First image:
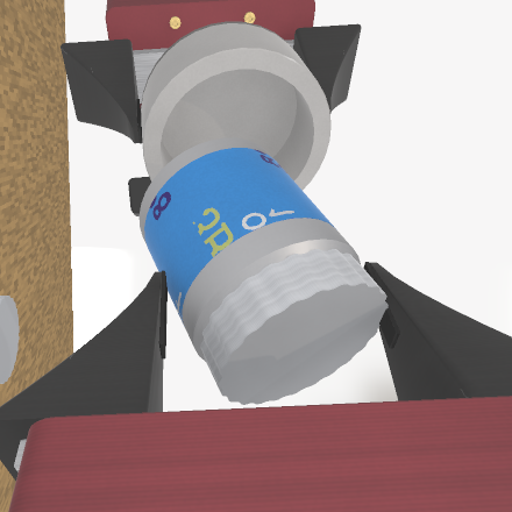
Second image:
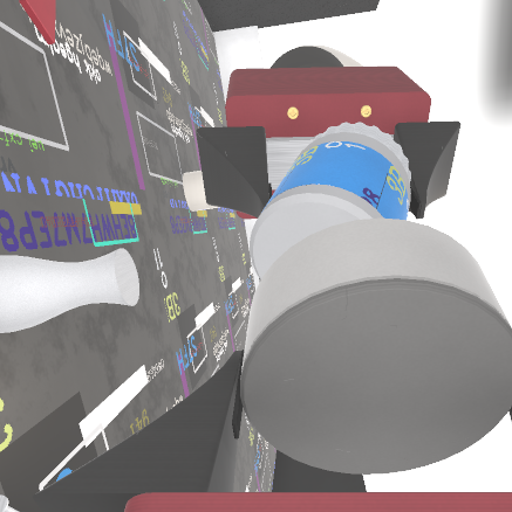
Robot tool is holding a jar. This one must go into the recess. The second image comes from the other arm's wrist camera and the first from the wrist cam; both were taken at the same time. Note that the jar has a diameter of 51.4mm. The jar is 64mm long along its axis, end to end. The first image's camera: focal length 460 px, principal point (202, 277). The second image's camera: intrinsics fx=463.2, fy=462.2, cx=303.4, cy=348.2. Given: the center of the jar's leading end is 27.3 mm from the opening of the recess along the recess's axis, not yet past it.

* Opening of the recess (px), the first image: (237, 148)
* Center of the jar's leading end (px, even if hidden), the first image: (209, 202)
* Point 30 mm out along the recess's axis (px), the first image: (253, 193)
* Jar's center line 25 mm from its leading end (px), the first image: (240, 250)
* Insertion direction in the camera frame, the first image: [-0.12, -0.70, 0.70]
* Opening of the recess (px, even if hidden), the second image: (367, 326)
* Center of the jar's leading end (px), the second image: (318, 266)
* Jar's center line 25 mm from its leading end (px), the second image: (334, 227)
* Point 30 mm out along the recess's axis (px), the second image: (359, 272)
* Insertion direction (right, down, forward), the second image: [0.00, 0.68, -0.74]
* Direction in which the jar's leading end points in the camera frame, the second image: [-0.26, 0.70, -0.66]
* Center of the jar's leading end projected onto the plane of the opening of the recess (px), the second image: (320, 315)
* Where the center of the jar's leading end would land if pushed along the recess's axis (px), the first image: (200, 161)

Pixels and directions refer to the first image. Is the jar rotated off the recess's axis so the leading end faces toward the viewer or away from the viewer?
Toward

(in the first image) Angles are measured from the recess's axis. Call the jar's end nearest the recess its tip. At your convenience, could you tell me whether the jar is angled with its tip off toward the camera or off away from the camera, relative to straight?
Toward

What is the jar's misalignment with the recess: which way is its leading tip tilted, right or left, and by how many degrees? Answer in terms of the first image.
Left, 14 degrees

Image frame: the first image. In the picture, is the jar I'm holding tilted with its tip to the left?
Yes

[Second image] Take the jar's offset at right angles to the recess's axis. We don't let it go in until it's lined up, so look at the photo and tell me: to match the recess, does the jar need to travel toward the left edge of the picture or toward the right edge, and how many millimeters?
Toward the right edge, 13.8 mm

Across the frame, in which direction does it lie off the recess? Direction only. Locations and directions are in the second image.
left

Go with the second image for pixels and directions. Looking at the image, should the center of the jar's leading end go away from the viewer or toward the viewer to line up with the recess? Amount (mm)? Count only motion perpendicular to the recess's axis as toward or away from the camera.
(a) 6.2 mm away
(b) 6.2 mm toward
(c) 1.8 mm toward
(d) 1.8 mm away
a
